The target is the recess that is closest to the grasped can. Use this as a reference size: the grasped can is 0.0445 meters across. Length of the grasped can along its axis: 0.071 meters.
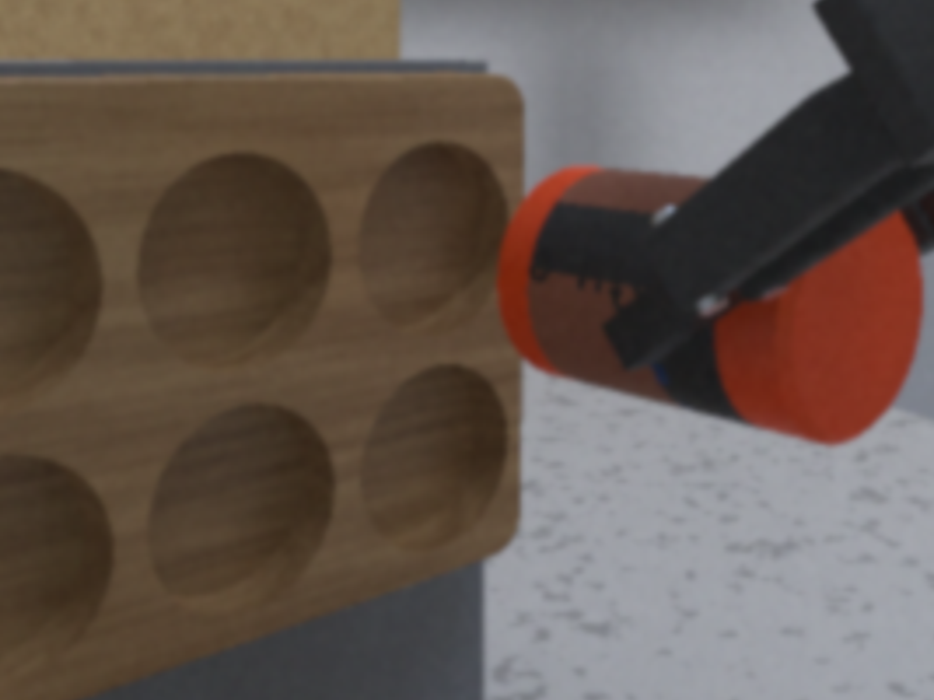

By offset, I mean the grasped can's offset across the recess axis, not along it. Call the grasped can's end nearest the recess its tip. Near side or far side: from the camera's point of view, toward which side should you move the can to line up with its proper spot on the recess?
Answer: Far side
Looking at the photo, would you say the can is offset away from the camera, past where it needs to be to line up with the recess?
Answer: No
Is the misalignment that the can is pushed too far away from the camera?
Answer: No
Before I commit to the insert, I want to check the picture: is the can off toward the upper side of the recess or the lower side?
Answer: It's off toward the lower side in the picture.
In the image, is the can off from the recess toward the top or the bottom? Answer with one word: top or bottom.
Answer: bottom
